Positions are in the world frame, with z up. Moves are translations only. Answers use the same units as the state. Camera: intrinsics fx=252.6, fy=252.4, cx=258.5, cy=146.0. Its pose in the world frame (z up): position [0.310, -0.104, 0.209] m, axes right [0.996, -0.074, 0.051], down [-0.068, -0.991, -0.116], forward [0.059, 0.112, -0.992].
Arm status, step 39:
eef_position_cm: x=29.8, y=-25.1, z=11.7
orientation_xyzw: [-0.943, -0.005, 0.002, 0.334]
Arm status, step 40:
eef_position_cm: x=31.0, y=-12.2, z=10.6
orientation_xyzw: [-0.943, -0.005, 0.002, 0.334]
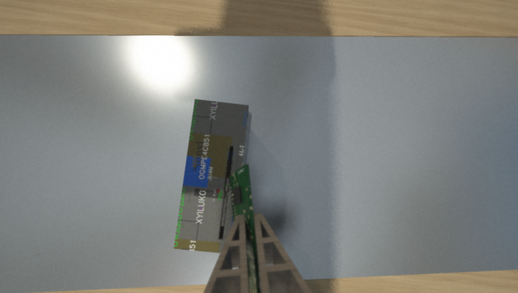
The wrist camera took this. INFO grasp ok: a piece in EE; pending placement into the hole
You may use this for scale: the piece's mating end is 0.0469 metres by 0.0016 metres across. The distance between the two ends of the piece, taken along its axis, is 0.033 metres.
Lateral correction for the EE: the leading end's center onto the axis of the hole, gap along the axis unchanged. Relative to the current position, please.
x=-0.4, y=1.5, z=0.0
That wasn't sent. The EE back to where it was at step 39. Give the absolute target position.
x=29.8, y=-25.1, z=11.7
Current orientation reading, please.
[-0.943, -0.005, 0.002, 0.334]
